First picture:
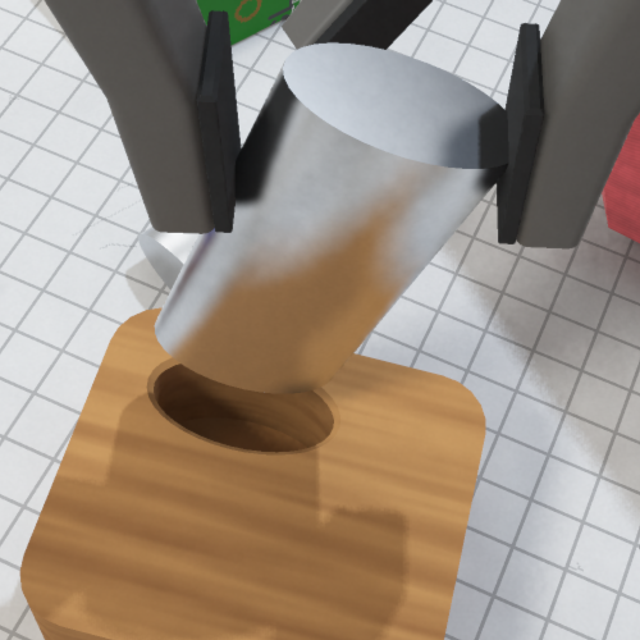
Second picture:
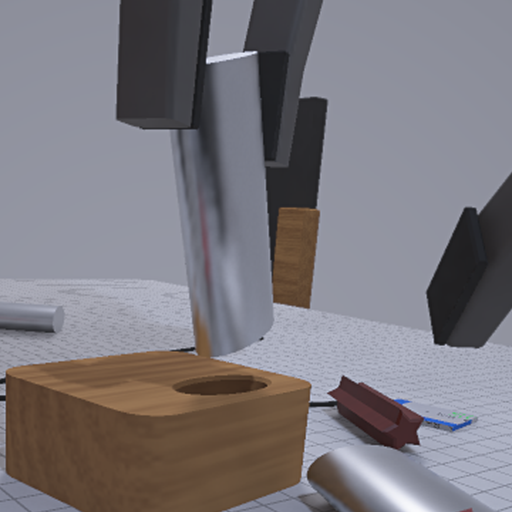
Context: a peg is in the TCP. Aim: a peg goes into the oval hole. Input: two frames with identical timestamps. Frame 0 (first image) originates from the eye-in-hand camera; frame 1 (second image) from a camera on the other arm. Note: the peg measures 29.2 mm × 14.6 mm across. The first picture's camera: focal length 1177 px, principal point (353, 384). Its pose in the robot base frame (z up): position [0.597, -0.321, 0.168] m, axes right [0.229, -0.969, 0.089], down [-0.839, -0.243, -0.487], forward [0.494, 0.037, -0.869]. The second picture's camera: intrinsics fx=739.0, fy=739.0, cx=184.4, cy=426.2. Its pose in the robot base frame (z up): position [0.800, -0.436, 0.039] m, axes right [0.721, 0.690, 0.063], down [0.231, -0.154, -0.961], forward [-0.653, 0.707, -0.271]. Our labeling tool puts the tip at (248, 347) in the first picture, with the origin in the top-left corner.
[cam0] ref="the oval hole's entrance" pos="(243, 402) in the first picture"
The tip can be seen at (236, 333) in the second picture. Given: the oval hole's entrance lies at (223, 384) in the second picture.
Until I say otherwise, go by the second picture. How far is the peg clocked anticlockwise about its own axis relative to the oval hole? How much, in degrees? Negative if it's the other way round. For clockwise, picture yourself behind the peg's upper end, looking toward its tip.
+11
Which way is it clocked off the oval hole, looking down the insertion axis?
Counterclockwise
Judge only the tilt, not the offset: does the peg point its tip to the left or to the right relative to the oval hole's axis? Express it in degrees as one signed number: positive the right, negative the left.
+9
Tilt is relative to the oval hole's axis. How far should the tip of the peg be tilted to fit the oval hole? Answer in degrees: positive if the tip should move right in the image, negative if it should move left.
-9°
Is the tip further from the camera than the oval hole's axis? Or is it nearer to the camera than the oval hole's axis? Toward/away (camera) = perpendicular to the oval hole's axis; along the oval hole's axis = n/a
nearer
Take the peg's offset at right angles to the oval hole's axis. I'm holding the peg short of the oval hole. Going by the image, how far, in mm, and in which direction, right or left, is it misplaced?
2 mm, right
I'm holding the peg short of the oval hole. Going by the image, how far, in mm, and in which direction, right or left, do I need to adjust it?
2 mm, left
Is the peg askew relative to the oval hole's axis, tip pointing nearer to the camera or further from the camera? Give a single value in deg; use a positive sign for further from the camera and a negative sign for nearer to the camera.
+14
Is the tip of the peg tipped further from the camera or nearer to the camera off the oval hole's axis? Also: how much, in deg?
further, 14°
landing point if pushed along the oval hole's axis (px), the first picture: (247, 388)
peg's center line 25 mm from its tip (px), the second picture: (226, 230)
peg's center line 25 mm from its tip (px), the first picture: (302, 264)
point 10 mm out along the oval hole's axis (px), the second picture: (226, 344)
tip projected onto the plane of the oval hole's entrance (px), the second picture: (231, 386)
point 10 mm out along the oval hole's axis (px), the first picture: (244, 371)
